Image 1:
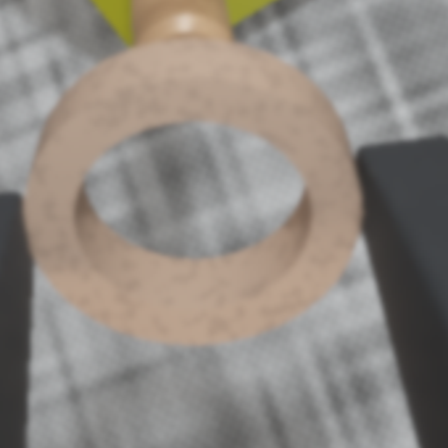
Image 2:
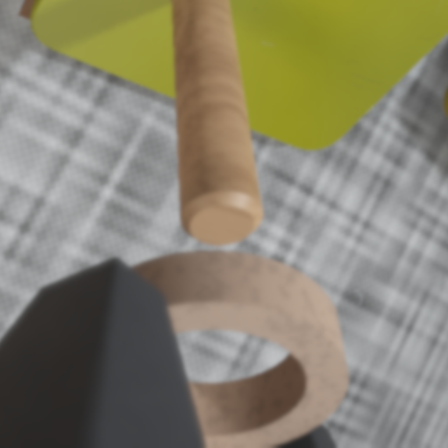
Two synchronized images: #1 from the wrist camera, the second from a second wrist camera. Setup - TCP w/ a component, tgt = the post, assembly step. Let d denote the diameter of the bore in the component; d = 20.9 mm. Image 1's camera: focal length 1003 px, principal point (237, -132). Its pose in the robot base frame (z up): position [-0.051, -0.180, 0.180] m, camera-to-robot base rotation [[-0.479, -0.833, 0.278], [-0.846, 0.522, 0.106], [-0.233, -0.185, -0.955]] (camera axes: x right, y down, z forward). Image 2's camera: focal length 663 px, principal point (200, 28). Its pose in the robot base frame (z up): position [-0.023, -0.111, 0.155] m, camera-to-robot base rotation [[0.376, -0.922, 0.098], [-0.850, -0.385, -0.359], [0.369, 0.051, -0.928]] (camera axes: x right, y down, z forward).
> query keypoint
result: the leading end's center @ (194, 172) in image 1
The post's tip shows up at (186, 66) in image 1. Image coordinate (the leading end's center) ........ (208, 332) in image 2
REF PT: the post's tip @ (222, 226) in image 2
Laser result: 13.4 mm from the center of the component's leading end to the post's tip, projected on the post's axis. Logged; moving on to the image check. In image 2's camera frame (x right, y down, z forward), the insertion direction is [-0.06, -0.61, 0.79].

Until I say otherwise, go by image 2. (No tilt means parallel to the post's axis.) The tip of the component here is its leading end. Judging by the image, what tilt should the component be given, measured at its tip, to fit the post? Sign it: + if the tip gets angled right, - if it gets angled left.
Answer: -2.7°

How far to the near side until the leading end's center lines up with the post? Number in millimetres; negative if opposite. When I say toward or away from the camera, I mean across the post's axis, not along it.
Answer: 1.0

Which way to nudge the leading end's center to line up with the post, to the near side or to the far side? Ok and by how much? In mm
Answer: near side, 1.0 mm

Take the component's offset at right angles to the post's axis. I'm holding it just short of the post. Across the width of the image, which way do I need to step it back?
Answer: To the right.

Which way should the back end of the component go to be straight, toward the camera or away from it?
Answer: Away from the camera, by 4.6°.
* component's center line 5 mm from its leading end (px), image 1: (193, 210)
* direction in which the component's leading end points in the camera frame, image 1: [-0.02, -0.38, 0.92]
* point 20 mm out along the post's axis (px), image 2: (238, 386)
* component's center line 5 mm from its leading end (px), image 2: (209, 376)
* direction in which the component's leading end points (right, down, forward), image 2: [-0.01, -0.55, 0.84]
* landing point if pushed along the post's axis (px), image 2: (201, 232)
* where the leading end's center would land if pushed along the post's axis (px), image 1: (185, 90)

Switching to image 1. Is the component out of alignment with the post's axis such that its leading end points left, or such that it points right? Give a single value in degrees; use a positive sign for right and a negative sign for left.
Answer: 5.4

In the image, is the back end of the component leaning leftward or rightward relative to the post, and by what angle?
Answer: Leftward, 5.4°

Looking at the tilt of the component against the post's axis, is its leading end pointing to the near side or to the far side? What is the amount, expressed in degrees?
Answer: near side, 0.2°
